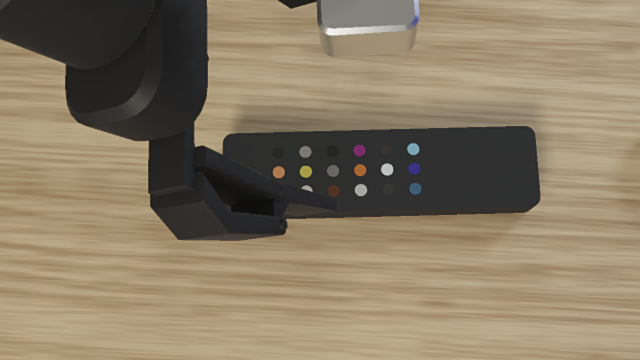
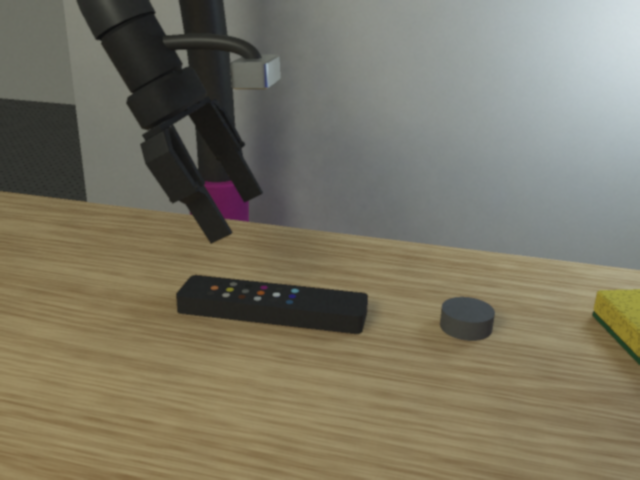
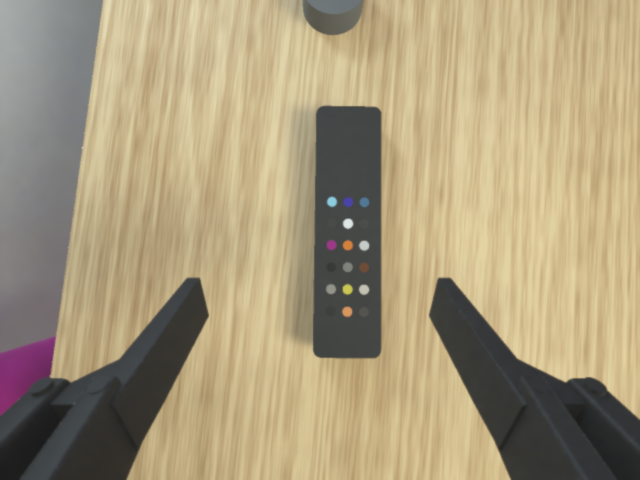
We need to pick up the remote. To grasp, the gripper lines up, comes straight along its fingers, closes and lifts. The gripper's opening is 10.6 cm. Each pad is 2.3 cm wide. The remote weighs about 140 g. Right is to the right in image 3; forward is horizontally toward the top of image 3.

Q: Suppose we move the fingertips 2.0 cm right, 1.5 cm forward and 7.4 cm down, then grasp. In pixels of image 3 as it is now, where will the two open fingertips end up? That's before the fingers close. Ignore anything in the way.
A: (274, 261) and (417, 261)

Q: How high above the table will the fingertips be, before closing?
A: 1.7 cm

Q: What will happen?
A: It's held firmly, and lifts cleanly.
